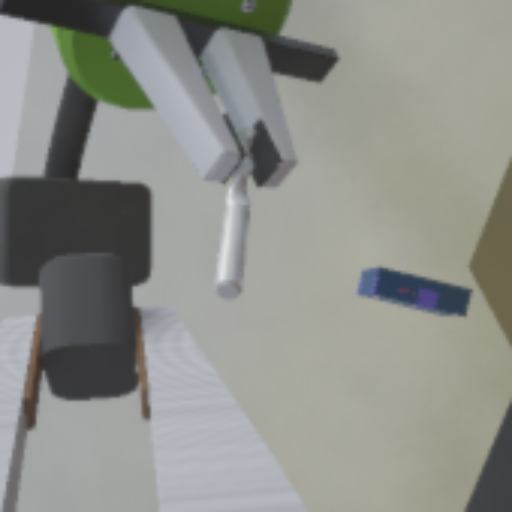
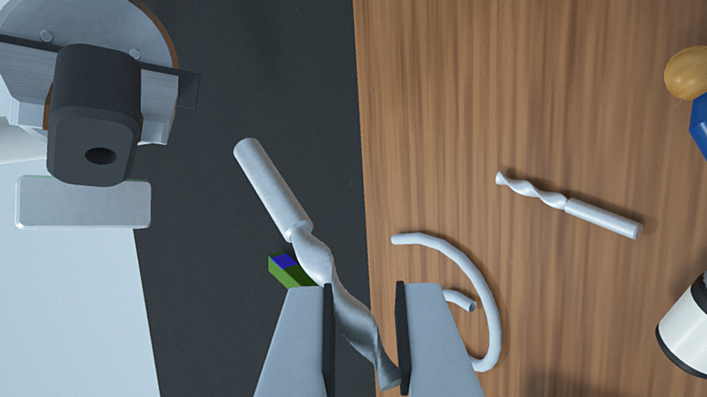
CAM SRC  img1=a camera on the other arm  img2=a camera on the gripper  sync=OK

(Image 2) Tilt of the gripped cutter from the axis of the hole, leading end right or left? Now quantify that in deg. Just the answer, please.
16° left
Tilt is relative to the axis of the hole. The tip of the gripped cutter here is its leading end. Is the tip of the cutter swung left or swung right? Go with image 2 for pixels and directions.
It's swung left.
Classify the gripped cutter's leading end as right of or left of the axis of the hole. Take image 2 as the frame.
Right
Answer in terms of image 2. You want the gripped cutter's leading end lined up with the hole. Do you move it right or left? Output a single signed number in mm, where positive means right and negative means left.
-32.9
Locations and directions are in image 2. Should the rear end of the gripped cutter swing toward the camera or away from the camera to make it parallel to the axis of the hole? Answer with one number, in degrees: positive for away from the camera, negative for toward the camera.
13
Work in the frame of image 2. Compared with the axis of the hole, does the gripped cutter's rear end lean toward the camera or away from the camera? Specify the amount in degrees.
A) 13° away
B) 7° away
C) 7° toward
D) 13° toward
D
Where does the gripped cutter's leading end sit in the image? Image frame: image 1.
[227, 291]
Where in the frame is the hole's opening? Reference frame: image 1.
[96, 284]
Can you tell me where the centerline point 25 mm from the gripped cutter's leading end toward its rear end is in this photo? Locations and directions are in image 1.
[236, 223]
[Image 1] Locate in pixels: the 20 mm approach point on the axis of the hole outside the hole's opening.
[92, 207]
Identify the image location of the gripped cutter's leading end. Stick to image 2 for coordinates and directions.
[245, 147]
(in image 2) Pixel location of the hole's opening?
[101, 156]
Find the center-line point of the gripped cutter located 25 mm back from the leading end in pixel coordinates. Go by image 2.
[290, 217]
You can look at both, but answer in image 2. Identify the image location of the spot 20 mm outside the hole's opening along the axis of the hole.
[96, 229]
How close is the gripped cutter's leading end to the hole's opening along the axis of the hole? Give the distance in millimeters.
3.7 mm
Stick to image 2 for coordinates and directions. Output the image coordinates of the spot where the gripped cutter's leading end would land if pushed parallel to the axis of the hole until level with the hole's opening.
[244, 135]
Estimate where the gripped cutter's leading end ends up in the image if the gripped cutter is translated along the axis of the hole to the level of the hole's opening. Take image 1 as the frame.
[229, 305]
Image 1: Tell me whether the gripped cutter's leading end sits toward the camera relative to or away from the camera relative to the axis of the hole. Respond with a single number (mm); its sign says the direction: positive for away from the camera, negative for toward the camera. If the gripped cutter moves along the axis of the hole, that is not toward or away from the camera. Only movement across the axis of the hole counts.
16.8
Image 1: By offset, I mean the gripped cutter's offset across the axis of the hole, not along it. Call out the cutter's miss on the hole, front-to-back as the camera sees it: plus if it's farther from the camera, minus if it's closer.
+16.8 mm
